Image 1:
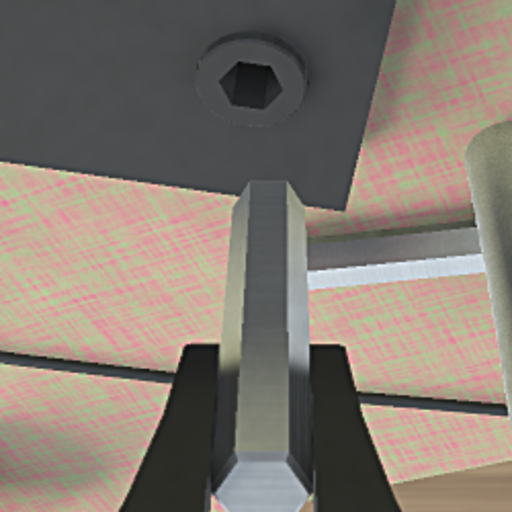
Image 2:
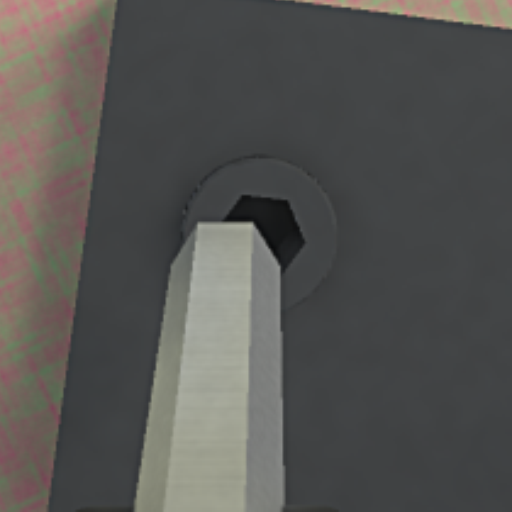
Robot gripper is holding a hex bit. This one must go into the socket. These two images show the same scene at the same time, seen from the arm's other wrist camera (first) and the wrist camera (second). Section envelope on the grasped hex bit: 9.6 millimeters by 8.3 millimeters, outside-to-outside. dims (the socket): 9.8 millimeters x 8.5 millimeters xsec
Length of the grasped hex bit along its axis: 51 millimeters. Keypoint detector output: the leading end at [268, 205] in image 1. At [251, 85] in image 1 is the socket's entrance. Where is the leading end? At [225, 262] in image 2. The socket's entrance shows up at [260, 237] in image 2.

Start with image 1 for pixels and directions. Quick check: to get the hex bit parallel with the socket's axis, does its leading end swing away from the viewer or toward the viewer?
toward
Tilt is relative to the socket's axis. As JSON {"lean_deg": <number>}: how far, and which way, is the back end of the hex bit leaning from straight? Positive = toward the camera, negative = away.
{"lean_deg": 16}
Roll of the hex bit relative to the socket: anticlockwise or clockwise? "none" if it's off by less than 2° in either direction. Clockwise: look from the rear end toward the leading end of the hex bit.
anticlockwise
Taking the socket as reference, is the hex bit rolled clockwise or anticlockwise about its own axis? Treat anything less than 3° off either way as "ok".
anticlockwise
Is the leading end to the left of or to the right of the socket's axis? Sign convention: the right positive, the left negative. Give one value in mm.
4.5
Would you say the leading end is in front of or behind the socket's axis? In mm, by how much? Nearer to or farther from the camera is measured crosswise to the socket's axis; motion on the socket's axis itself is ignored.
1.8 mm behind
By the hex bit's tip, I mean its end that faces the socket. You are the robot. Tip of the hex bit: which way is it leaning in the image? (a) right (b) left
b
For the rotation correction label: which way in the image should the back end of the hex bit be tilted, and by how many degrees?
Left, 2°
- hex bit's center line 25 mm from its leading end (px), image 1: [266, 318]
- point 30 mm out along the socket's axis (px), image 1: [229, 235]
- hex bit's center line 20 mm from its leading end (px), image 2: [217, 393]
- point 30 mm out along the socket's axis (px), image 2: [280, 309]
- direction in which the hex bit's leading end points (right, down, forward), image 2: [0.00, -0.23, 0.97]
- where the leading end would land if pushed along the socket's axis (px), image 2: [219, 217]
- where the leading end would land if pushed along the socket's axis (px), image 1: [280, 98]
